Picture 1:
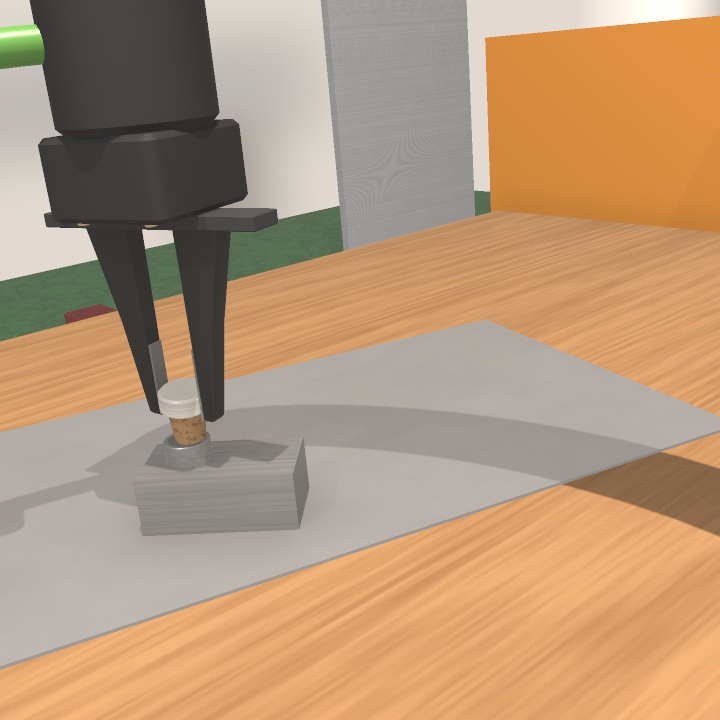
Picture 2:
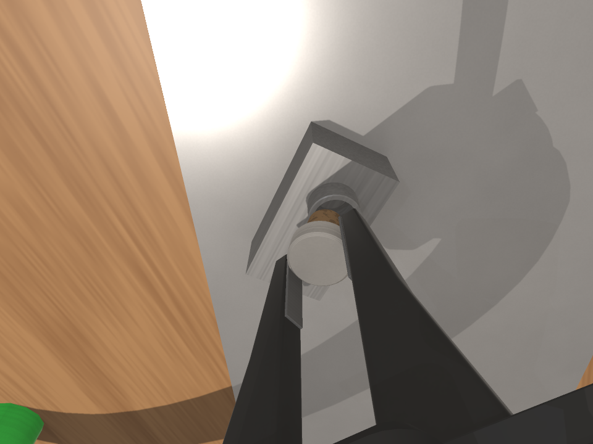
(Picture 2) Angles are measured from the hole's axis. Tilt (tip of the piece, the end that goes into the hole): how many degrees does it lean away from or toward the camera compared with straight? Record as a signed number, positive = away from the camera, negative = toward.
2°
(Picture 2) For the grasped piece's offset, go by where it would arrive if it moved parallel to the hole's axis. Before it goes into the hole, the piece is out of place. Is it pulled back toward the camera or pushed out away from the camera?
Pushed out
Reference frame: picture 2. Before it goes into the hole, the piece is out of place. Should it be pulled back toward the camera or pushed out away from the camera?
Pulled back
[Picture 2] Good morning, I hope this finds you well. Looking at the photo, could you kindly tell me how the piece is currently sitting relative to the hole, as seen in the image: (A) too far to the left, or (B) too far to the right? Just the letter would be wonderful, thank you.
A
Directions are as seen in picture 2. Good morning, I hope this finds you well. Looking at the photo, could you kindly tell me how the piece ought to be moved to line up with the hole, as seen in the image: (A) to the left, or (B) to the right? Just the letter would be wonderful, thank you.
B
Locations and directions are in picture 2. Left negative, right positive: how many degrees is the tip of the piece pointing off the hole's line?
8°
